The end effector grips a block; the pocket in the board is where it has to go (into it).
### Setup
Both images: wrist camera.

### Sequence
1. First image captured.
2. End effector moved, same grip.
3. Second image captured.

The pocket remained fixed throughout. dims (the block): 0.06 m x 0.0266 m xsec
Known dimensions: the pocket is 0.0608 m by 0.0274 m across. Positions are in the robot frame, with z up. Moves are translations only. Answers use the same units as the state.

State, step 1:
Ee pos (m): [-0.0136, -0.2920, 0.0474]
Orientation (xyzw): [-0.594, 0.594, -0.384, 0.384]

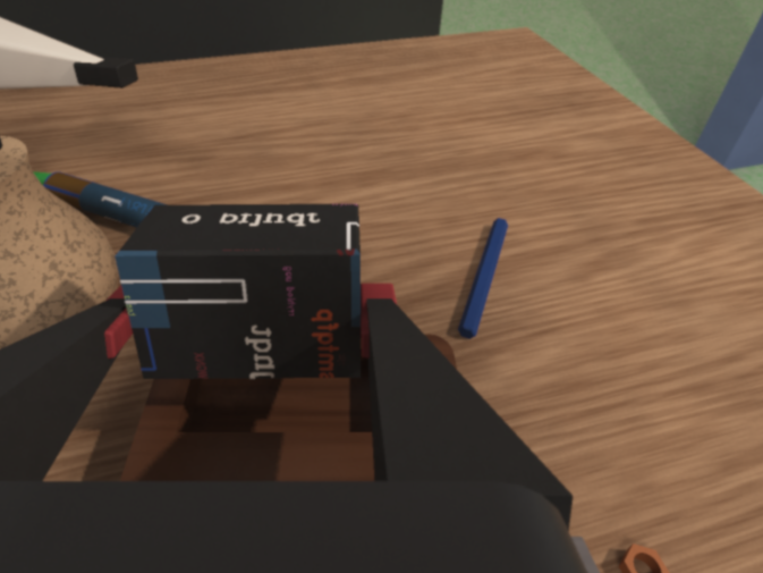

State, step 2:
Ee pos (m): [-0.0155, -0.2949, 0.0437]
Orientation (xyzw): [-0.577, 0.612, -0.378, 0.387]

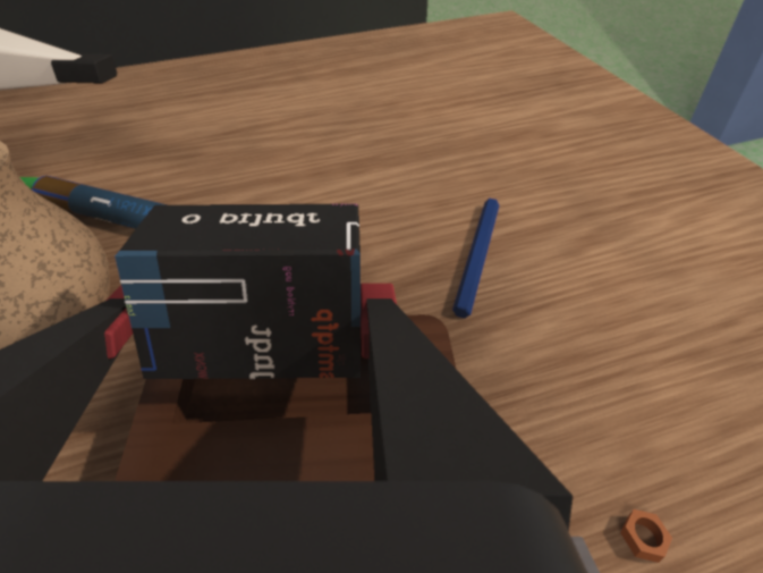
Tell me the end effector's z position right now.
0.0437
